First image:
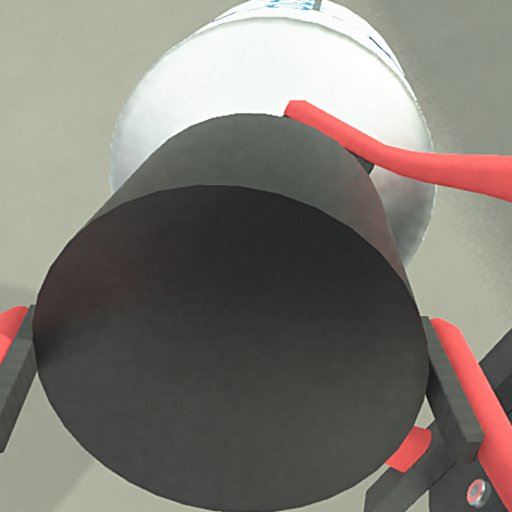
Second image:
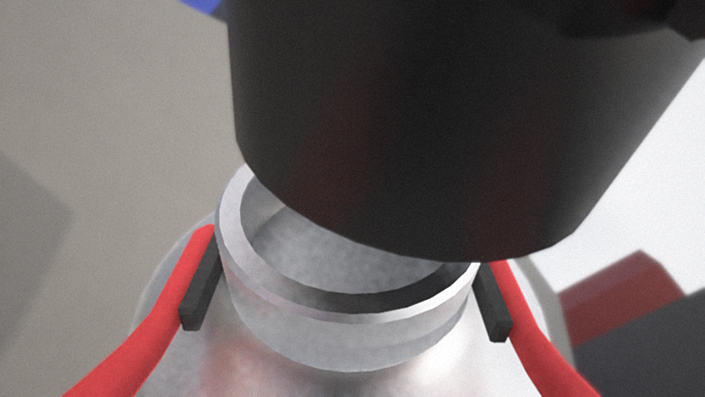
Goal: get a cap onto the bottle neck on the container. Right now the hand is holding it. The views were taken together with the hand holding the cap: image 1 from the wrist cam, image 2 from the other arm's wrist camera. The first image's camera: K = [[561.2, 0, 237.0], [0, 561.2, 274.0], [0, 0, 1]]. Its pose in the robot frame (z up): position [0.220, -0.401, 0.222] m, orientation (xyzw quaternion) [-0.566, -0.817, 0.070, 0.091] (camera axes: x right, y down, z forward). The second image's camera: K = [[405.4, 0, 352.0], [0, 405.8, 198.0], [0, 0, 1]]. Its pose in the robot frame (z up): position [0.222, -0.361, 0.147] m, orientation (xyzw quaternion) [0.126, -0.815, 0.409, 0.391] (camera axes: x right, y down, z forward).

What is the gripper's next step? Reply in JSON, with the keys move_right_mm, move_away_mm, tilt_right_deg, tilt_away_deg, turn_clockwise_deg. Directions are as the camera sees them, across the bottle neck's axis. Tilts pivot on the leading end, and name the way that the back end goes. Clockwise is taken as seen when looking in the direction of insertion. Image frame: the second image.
{"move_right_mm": -6.3, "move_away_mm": -2.1, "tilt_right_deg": -4, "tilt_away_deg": 0, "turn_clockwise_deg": 0}
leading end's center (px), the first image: [251, 248]
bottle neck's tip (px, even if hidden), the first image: [250, 251]
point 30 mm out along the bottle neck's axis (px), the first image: [220, 360]
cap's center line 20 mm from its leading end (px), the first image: [236, 316]
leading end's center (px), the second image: [414, 126]
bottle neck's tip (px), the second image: [352, 201]
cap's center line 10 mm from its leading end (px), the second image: [437, 41]
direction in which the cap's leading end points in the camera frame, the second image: [-0.13, 0.73, 0.67]
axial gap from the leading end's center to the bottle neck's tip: 10.9 mm
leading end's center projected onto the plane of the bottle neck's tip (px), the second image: [401, 196]
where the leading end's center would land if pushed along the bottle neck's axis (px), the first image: [260, 217]
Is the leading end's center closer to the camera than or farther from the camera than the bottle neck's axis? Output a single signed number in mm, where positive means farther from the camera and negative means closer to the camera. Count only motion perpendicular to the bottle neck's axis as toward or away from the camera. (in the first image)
-6.7
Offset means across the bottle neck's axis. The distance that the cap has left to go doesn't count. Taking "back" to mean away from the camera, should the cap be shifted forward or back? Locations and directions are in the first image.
back
